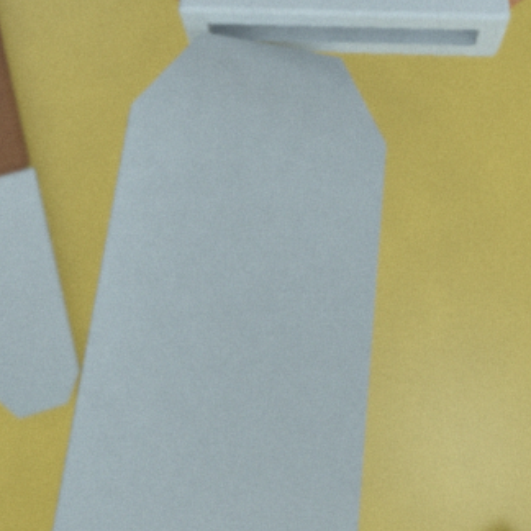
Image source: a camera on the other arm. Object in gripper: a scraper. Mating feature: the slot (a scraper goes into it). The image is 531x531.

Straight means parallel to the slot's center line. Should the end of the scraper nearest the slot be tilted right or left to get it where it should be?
left

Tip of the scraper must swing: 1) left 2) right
1

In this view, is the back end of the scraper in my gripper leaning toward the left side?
Yes

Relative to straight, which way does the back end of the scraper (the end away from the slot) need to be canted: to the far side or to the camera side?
Camera side

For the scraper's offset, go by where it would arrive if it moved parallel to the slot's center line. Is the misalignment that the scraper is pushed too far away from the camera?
Yes

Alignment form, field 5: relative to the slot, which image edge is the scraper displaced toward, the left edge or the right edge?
Left edge
